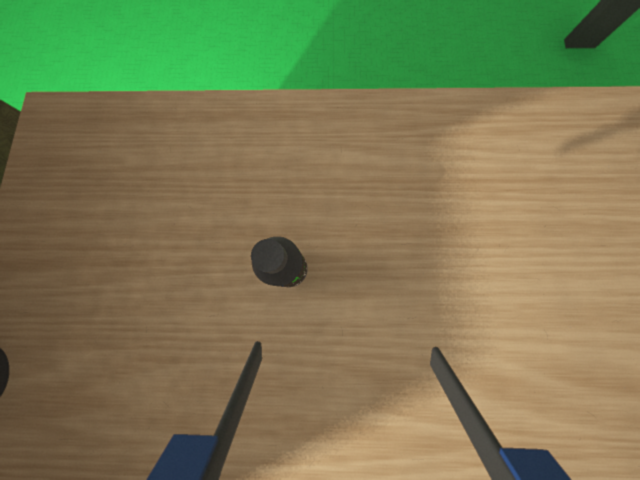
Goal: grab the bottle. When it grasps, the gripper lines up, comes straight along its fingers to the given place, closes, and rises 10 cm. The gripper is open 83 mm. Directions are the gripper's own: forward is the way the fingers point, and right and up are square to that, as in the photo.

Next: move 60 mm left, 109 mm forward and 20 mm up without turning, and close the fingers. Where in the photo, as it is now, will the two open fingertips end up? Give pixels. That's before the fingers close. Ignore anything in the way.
[225, 250] and [317, 251]

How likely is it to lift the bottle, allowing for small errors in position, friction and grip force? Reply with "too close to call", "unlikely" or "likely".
likely
